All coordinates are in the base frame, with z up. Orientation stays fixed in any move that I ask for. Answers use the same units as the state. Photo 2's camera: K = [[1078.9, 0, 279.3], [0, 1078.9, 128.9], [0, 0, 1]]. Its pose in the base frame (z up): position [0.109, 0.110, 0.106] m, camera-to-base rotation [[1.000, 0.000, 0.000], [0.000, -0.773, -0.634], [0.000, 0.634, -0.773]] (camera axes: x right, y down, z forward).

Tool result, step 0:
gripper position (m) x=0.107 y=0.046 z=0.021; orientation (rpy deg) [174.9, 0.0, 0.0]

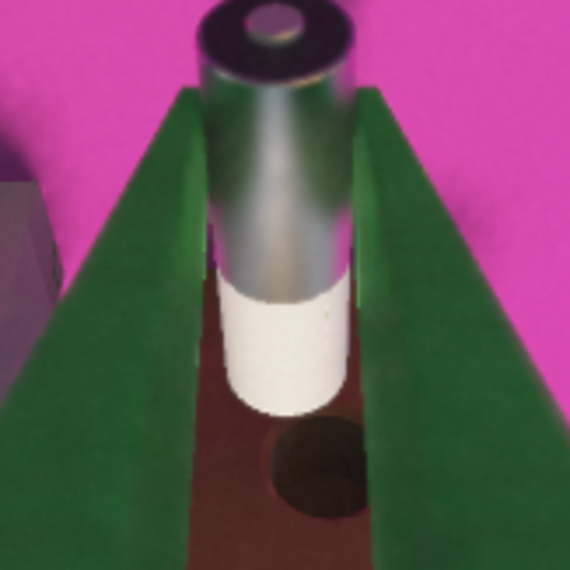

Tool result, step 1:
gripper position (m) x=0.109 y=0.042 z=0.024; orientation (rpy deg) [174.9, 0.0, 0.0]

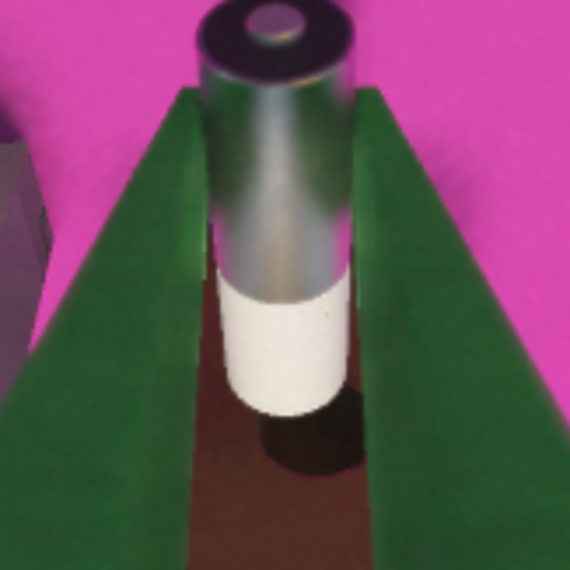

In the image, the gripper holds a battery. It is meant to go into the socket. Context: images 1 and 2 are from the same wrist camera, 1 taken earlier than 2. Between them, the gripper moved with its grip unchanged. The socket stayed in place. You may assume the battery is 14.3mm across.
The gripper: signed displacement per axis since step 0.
x=0.002 y=-0.004 z=0.003
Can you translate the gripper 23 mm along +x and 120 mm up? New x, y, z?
x=0.132 y=0.042 z=0.144
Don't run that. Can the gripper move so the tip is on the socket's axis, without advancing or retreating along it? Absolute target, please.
x=0.113 y=0.042 z=0.024
